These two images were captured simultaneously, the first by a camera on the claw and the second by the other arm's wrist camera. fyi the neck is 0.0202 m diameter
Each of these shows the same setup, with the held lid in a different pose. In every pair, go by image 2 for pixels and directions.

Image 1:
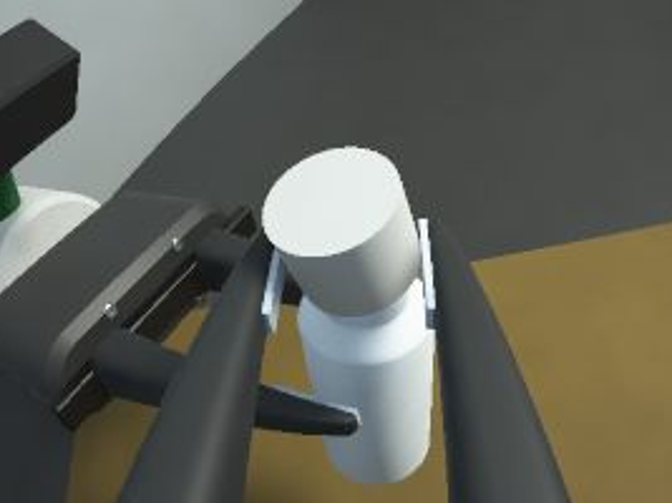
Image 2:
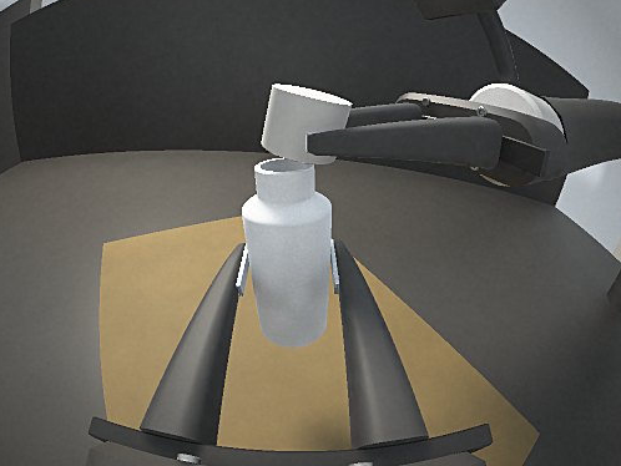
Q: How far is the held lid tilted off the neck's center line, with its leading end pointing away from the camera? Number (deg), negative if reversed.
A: 6

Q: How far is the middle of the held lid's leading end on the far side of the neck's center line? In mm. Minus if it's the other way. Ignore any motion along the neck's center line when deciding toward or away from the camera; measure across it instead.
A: 2.1

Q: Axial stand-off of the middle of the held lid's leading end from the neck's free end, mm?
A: 4.7 mm

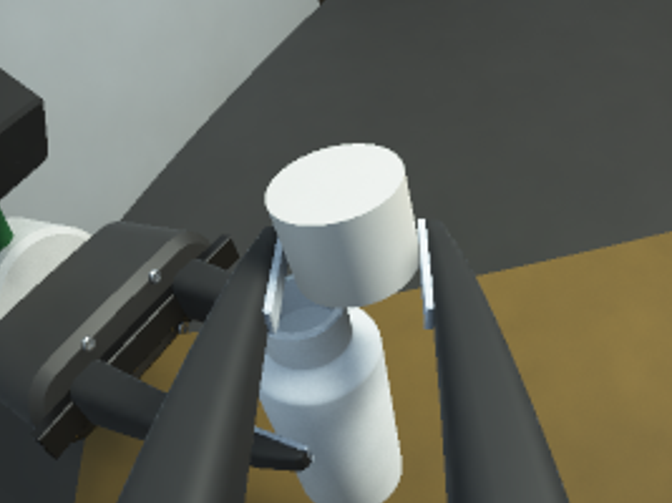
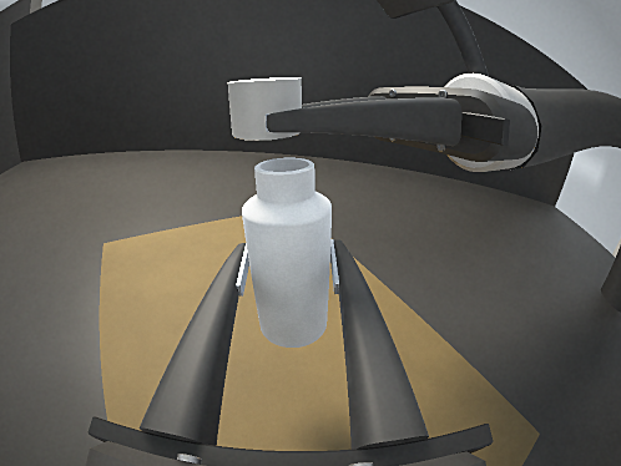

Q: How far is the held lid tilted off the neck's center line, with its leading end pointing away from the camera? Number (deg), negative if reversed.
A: 4

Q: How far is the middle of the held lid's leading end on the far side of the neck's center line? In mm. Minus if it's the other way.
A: 12.9

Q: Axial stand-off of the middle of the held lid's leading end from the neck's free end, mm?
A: 9.7 mm

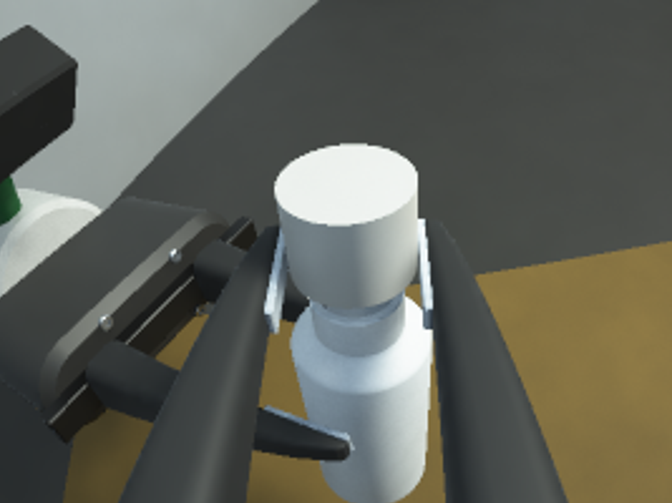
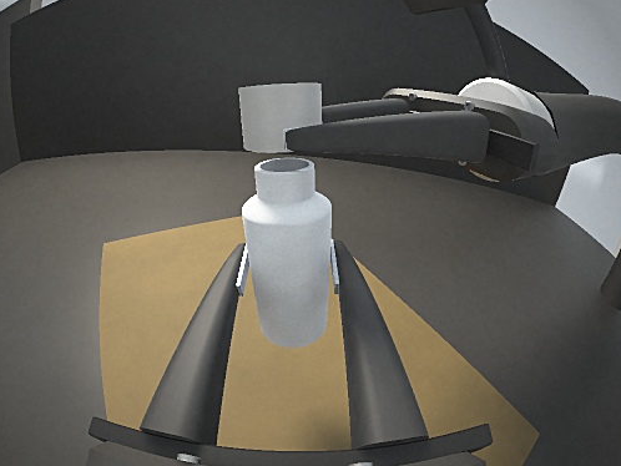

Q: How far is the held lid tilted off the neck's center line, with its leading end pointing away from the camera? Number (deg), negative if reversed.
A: 0

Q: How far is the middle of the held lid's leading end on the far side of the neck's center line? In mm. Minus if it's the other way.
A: -0.1

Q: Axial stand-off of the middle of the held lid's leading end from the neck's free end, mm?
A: 7.1 mm

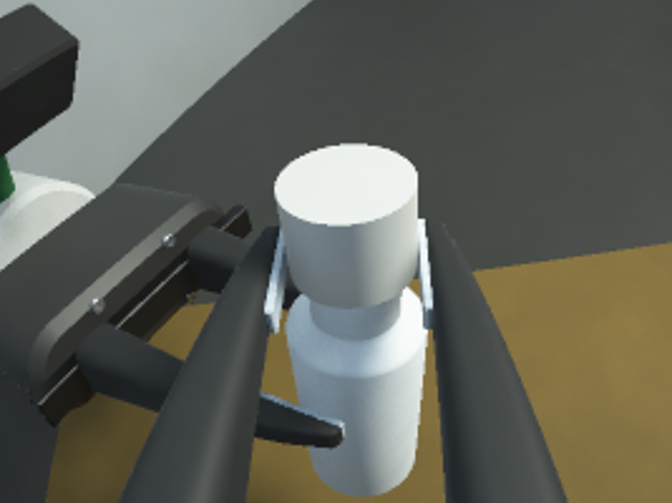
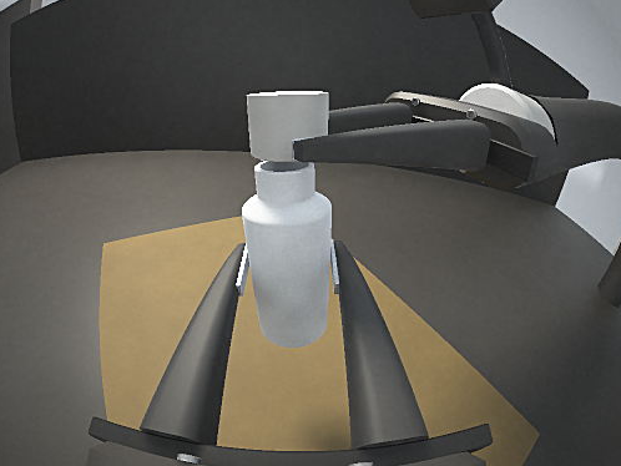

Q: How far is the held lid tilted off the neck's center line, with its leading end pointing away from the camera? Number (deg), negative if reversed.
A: 2

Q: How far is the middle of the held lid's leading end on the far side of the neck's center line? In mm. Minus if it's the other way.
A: 0.9

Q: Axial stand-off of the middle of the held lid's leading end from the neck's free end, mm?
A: 4.3 mm
